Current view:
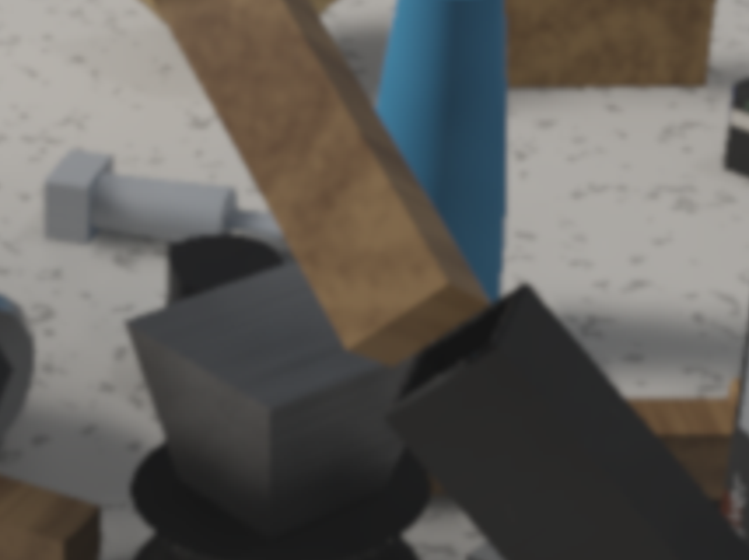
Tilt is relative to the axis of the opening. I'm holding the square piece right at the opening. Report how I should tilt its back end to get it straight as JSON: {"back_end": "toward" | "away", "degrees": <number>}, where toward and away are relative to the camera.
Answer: {"back_end": "toward", "degrees": 30.9}

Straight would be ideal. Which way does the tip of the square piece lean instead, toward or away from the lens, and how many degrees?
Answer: Toward the lens, 30.9°

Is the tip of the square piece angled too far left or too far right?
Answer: Too far left

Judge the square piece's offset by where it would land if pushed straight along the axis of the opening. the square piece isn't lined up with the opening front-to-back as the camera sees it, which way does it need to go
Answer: back, away from the camera
